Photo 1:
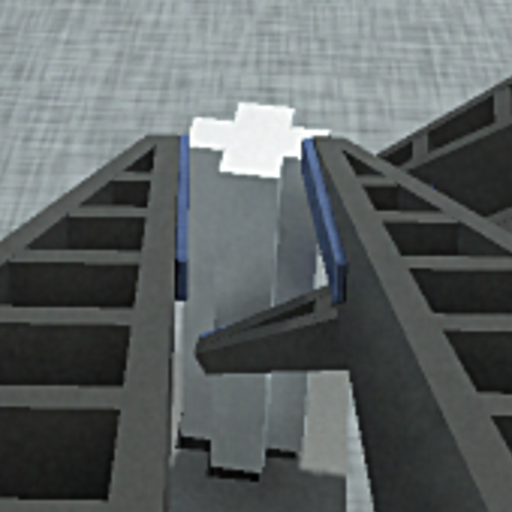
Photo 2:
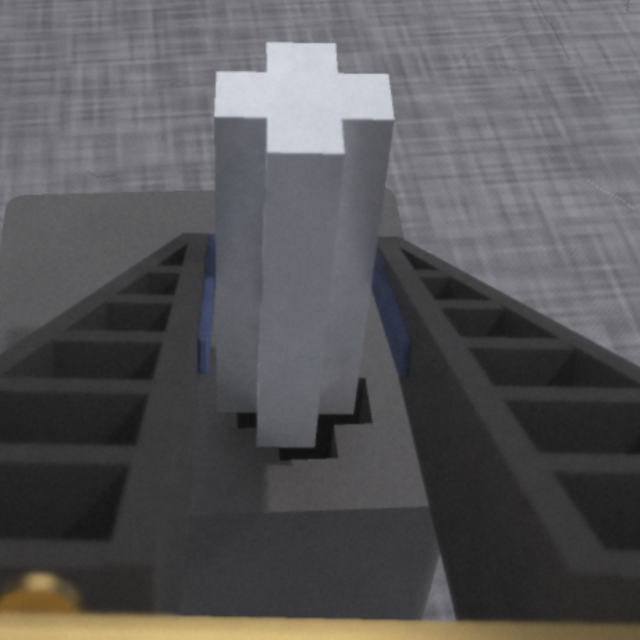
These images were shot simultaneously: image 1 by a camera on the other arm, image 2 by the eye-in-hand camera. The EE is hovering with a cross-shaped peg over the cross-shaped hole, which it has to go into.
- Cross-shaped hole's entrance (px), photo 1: (237, 436)
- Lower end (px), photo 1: (244, 426)
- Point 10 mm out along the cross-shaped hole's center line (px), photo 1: (239, 392)
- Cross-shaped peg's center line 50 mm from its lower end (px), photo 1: (255, 182)
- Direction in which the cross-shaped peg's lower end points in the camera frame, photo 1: [-0.01, 0.87, 0.50]
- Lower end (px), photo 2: (284, 390)
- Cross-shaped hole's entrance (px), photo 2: (302, 402)
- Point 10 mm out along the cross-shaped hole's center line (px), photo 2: (306, 363)
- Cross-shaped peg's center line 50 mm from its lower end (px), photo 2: (300, 145)
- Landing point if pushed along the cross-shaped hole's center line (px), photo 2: (283, 410)
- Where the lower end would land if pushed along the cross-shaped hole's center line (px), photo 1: (243, 449)
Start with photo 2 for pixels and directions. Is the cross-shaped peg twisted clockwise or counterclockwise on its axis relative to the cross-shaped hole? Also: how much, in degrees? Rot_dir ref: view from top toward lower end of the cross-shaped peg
Clockwise, 4°
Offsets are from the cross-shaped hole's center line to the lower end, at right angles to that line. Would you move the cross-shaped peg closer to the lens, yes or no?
No
